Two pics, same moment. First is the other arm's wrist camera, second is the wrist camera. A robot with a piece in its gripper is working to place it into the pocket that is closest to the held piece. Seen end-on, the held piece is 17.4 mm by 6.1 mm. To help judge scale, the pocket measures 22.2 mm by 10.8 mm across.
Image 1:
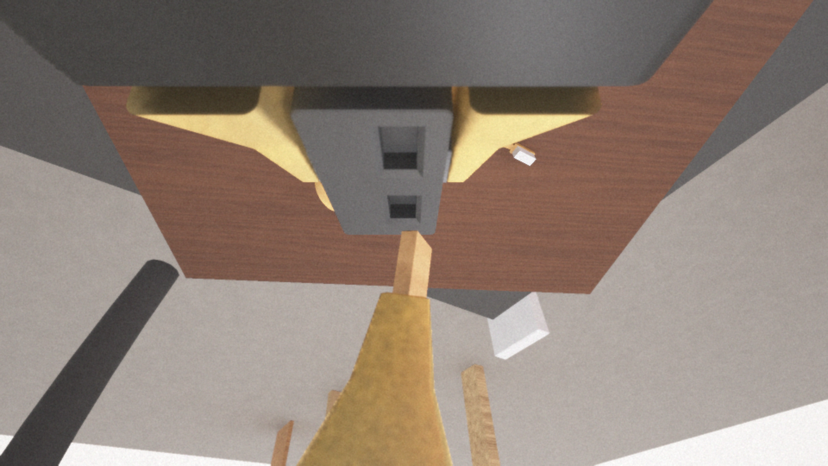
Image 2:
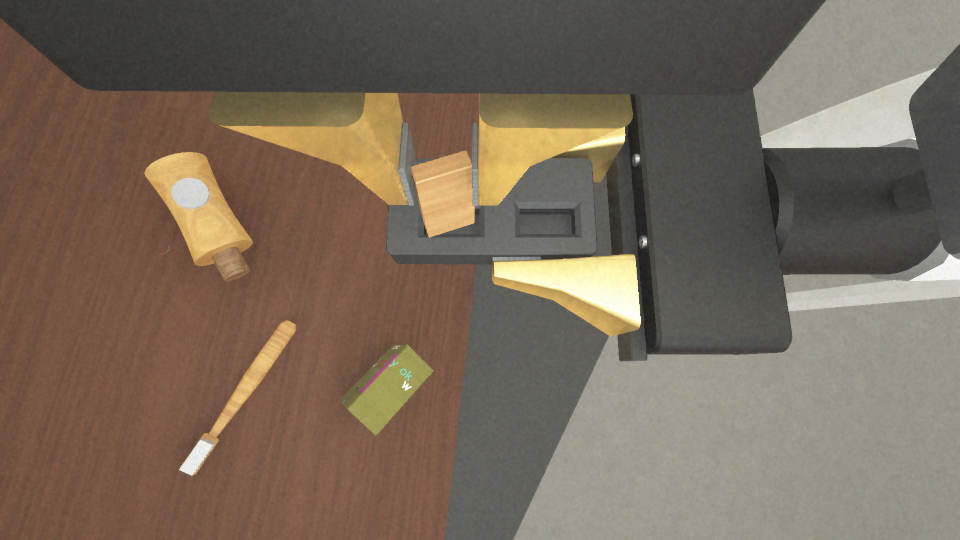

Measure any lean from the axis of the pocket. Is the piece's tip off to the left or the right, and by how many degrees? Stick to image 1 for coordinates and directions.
The right, 7°

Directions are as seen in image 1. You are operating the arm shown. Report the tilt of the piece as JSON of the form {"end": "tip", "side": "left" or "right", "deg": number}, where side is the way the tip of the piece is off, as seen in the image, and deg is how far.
{"end": "tip", "side": "right", "deg": 7}

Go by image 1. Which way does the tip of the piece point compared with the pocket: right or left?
Right

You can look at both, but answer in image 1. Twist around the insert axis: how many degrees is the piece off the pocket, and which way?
20°, counterclockwise

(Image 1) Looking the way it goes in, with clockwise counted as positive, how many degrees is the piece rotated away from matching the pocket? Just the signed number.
-20

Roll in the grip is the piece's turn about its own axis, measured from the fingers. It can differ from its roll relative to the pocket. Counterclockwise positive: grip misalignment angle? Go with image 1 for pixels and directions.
+20°

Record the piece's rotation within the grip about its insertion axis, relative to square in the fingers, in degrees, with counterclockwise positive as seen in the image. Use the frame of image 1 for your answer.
+20°

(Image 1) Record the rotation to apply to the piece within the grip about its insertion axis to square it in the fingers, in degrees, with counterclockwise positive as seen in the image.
-20°

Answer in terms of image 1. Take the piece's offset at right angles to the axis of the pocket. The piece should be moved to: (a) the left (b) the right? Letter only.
a

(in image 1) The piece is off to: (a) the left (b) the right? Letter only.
b
